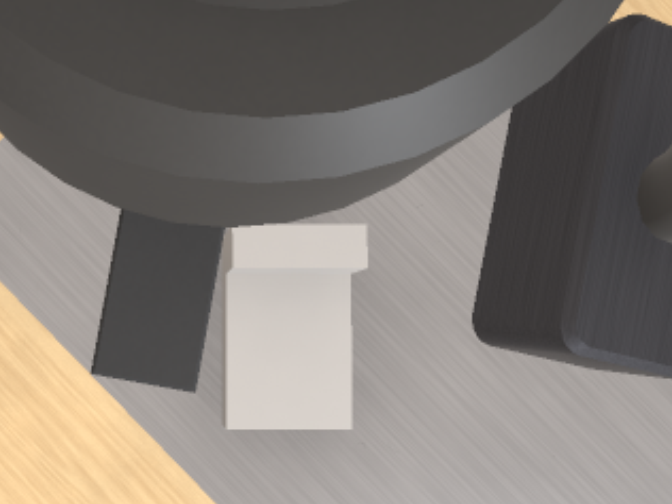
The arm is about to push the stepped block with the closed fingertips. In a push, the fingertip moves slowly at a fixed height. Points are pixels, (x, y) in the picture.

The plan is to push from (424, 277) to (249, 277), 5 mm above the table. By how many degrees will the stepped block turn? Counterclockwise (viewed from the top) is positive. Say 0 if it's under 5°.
41
